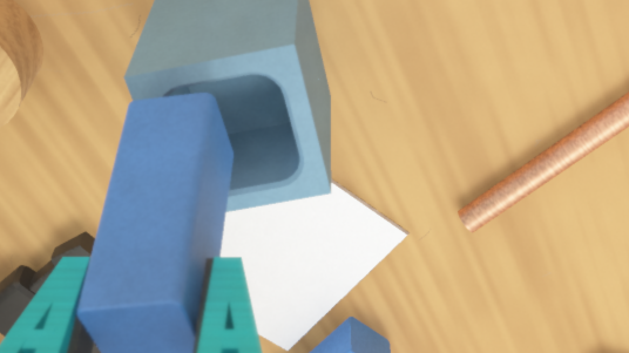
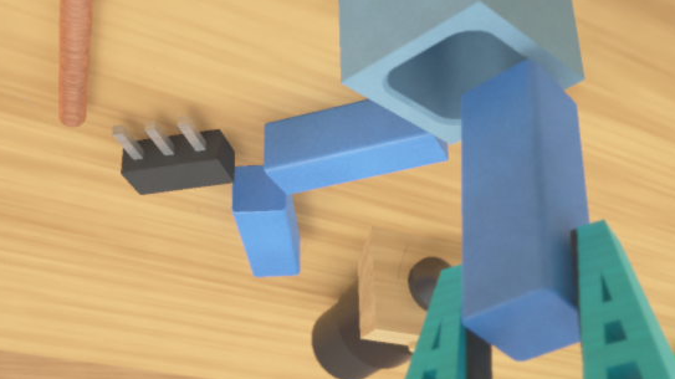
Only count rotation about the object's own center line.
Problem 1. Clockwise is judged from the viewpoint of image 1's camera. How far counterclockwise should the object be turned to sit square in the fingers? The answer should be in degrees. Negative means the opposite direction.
-8
